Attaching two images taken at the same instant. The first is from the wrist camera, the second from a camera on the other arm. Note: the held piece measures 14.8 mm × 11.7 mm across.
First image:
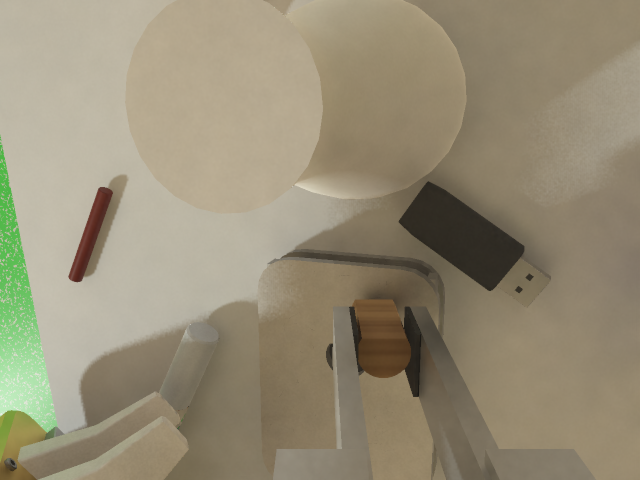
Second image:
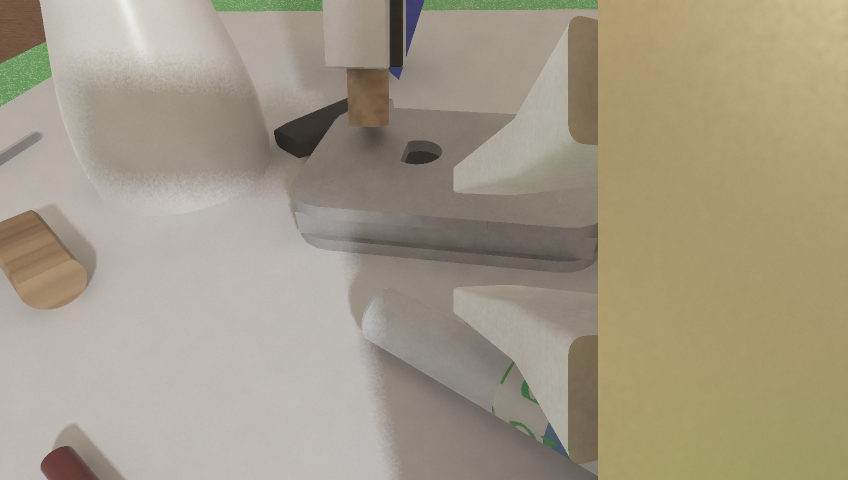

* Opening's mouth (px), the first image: (346,357)
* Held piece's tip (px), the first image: (373,312)
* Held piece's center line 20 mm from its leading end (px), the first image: (379,335)
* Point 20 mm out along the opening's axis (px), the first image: (329,383)
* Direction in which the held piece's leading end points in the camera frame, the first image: [0.00, -0.22, 0.97]
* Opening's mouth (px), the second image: (418,151)
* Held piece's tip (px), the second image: (366,123)
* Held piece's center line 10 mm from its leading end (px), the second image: (365,92)
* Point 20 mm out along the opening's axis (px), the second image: (415,90)
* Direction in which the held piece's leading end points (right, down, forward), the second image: [-0.02, 0.94, 0.35]
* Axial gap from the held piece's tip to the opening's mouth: 4 mm
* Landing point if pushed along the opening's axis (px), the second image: (367,133)
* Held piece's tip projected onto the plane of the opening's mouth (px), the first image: (376,308)
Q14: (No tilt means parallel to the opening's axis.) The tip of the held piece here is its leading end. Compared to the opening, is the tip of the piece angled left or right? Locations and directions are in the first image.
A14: Left.
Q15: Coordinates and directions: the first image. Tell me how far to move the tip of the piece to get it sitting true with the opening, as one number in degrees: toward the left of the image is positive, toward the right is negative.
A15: -19°
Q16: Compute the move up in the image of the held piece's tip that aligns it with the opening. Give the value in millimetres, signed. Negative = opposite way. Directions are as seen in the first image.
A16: -19
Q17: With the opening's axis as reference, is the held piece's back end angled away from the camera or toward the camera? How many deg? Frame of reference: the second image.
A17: 18° away
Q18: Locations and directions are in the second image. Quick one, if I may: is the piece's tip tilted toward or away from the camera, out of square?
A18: Toward
